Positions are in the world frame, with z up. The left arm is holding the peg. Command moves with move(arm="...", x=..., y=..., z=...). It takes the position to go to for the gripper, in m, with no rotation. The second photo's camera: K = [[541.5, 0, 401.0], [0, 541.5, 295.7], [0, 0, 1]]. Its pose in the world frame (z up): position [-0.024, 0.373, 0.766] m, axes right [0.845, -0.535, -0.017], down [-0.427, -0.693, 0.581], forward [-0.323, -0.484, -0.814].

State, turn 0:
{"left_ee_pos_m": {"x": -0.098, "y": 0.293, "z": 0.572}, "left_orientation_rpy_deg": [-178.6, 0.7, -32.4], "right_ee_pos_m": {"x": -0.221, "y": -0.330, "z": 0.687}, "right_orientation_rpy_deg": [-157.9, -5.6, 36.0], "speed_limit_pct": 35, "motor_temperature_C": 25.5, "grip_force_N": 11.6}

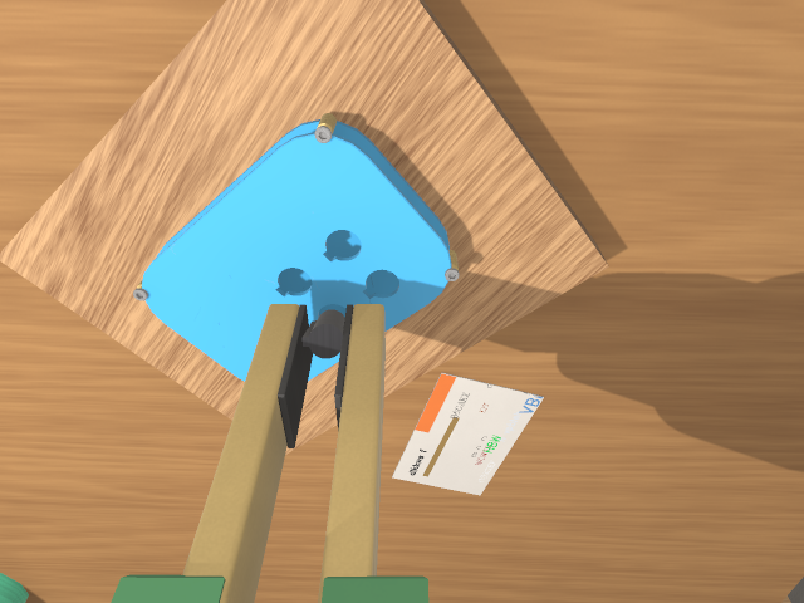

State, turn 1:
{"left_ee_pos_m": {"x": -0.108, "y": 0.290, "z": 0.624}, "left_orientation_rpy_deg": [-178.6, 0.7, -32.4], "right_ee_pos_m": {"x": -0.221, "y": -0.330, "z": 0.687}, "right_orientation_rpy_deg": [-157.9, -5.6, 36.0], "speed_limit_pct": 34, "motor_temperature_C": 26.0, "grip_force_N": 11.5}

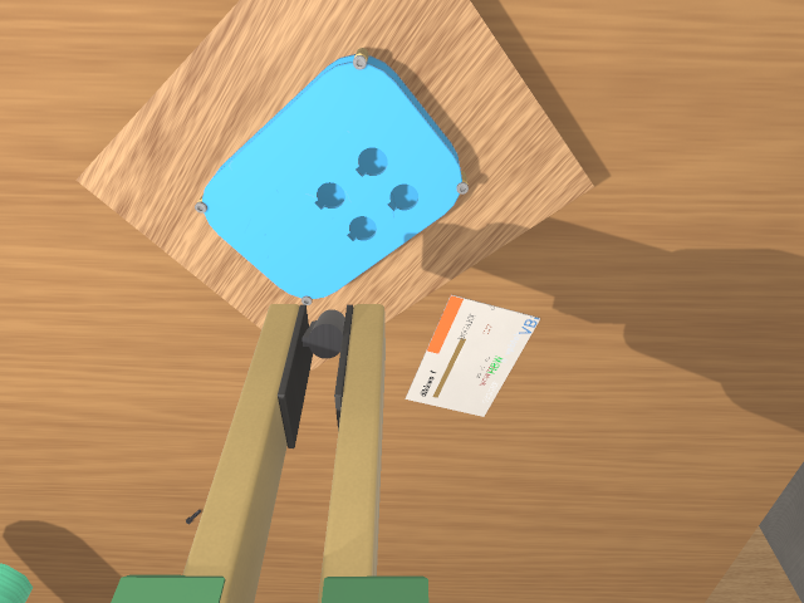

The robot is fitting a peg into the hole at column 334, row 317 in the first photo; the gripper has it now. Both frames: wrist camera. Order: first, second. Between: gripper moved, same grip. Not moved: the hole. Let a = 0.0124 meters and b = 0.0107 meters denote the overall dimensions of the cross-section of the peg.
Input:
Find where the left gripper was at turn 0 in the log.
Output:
{"x": -0.098, "y": 0.293, "z": 0.572}

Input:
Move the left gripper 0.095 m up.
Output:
move(arm="left", x=-0.108, y=0.290, z=0.719)
